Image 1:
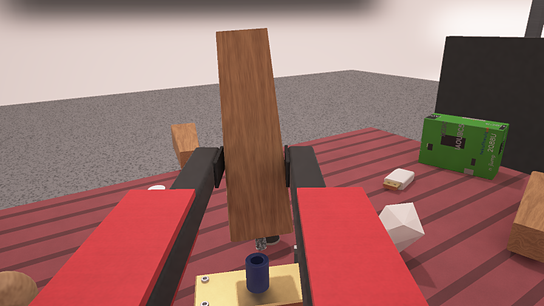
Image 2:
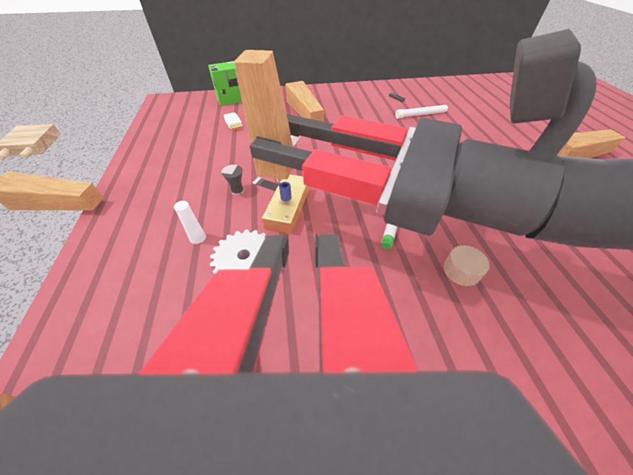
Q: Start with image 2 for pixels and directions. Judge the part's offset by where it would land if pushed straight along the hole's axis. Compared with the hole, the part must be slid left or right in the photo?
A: Right

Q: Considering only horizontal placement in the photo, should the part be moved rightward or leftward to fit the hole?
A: It should be moved rightward.

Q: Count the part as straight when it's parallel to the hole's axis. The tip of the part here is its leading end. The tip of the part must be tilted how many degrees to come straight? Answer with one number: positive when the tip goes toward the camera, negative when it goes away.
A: +2°

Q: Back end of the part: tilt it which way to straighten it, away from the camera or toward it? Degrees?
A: Away from the camera, 2°

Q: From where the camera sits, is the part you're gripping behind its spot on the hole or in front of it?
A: Behind

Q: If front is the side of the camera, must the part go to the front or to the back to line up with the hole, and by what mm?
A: To the front, 5 mm.

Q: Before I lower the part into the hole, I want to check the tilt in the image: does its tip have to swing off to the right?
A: No

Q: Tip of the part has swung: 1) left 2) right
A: 2

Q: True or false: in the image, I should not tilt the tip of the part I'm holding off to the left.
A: False
